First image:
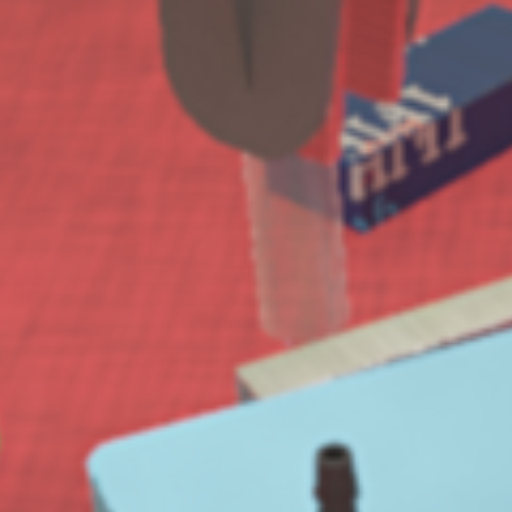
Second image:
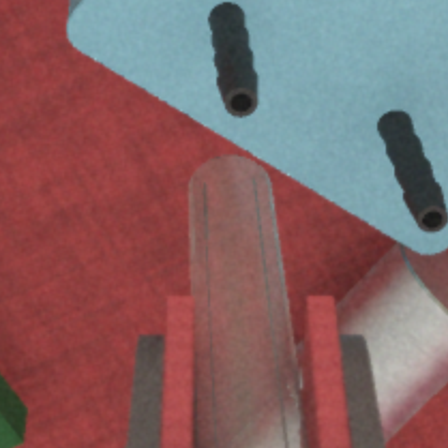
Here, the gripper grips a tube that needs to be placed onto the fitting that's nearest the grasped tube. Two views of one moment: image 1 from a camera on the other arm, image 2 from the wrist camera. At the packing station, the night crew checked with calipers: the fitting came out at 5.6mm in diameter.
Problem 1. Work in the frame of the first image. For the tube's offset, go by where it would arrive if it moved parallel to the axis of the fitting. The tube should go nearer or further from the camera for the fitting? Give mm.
Further, 2.2 mm.

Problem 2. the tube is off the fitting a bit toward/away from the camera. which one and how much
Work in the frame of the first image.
toward, 2.2 mm

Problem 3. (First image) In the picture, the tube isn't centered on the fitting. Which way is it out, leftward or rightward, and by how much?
Leftward, 2.2 mm

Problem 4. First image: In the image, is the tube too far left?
Yes

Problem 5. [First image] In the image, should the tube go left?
No
